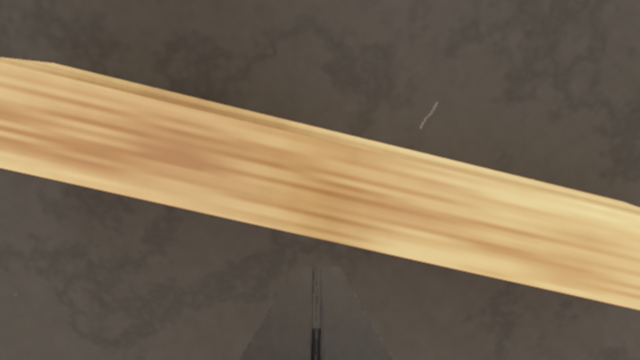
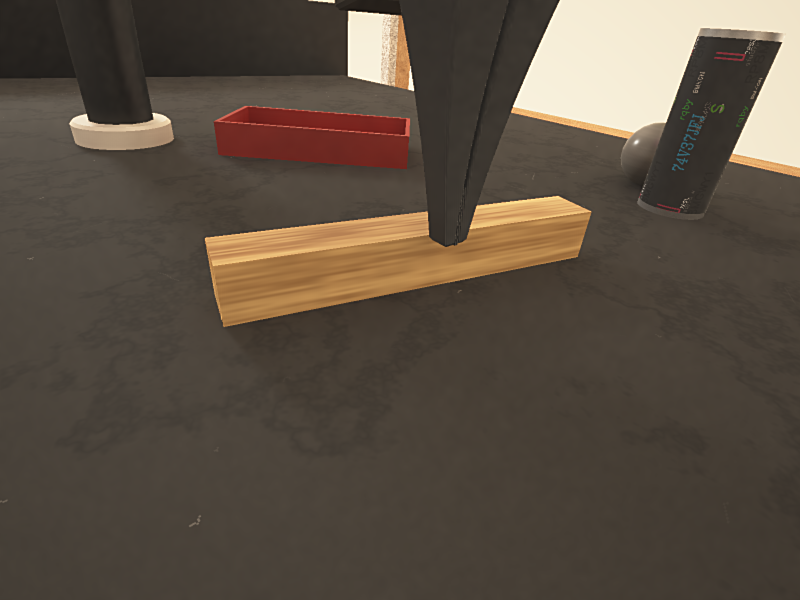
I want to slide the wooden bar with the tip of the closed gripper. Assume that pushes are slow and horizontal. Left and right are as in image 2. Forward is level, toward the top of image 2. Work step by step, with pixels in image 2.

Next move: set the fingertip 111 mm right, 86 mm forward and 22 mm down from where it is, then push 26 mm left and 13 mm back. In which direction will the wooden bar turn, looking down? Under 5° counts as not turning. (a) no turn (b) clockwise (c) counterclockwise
Center of mass: [422, 249]
Path: [591, 227] to [559, 233]
The line of the push goes through the center of mass.
That leaves almost no lever to turn it.
Answer: a
